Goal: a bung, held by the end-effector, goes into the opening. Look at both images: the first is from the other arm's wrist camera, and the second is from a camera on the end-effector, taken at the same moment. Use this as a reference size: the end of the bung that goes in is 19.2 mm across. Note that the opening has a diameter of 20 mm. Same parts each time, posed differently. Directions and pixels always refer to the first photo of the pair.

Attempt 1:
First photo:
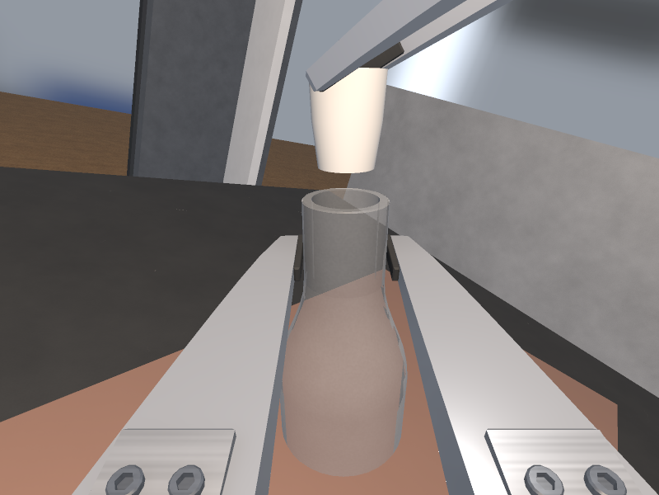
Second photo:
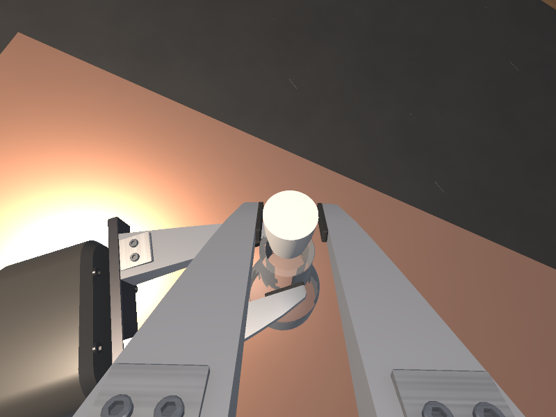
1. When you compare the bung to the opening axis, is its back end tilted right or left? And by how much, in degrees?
0 degrees
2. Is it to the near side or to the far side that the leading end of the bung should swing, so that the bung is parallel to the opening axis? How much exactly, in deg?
0 degrees
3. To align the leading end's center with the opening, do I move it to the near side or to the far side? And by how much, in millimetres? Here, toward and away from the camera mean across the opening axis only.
0.0 mm
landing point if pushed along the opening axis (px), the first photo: [345, 198]

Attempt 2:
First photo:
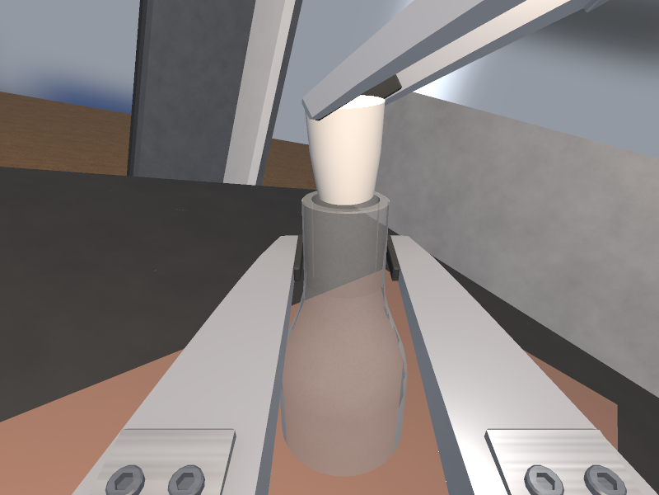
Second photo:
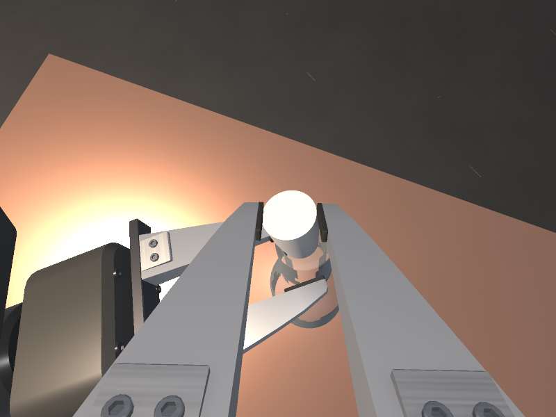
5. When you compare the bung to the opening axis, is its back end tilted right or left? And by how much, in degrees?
left, 2 degrees
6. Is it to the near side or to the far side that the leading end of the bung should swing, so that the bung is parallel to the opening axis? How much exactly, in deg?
near side, 7 degrees
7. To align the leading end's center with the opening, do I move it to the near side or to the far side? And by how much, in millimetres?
far side, 1.8 mm
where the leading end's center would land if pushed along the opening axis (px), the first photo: [345, 200]

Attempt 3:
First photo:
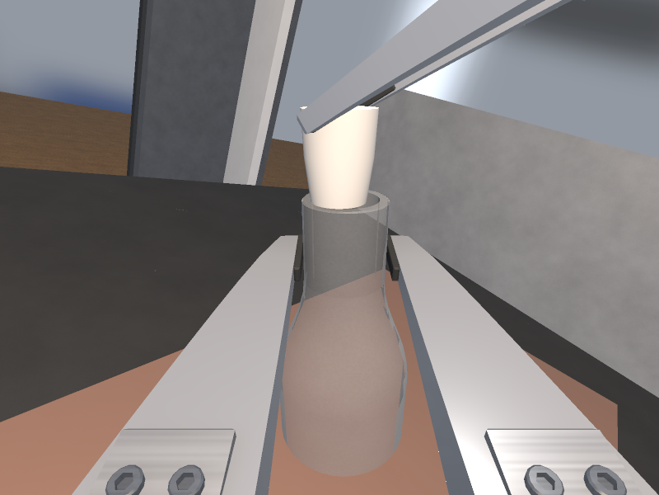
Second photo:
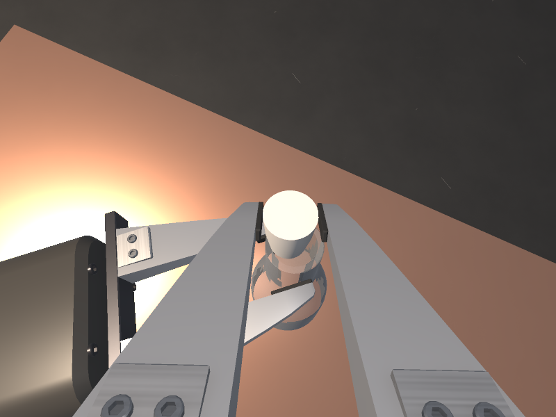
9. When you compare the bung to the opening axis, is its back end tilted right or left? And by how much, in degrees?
0 degrees
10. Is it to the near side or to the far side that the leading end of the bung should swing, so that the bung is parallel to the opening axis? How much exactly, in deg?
0 degrees
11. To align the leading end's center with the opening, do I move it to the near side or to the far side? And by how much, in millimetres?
far side, 2.5 mm
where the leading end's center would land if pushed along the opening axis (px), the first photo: [338, 201]
